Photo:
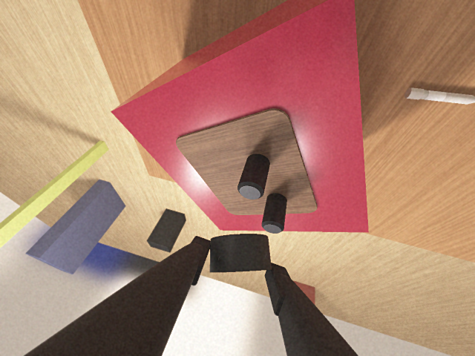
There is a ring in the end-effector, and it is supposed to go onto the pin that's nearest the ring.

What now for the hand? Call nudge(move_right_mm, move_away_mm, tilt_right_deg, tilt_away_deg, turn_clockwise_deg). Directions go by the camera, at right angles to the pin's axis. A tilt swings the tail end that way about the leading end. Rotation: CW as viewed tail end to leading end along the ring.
nudge(-1.0, 14.1, -19, -16, 0)
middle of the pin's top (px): (249, 192)
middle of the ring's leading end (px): (239, 238)
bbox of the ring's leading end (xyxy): [210, 233, 268, 241]
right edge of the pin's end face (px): (260, 195)
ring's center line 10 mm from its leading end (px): (240, 260)
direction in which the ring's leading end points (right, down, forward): [-0.05, -0.90, 0.43]
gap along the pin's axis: 38.3 mm
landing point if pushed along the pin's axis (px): (254, 180)
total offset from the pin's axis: 14.1 mm
